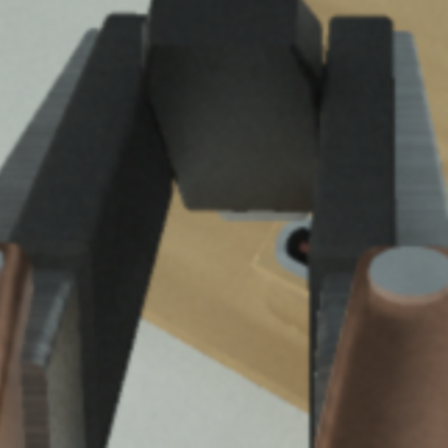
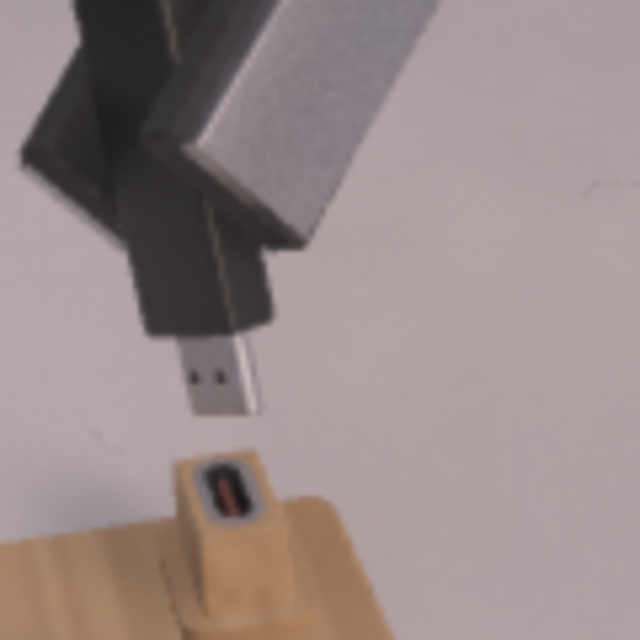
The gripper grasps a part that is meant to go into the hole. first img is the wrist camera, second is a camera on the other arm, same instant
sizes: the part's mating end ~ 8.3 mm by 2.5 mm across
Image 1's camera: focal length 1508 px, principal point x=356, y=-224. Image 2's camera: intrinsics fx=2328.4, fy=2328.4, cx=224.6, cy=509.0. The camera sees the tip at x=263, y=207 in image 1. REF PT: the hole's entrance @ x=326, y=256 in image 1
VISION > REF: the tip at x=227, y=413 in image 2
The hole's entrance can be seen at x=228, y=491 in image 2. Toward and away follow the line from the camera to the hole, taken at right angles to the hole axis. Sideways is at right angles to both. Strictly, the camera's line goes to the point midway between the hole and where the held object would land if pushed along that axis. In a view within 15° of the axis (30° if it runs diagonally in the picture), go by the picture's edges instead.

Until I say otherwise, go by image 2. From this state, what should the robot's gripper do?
Swing the part's tail end 8.0° to the right and 19.9° toward the viewer, pivoting on its tip. Twist it 29.2° clockwise, as seen from its tail end. Move the part 3 mm away from the viewer. Then slide it straight in.
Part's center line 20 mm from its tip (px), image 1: x=247, y=128
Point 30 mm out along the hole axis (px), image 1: x=178, y=114
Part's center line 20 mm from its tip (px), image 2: x=176, y=172
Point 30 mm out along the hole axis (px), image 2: x=205, y=164
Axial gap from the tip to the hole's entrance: 9 mm
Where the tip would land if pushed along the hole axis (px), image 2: x=234, y=506
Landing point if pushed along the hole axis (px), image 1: x=303, y=245
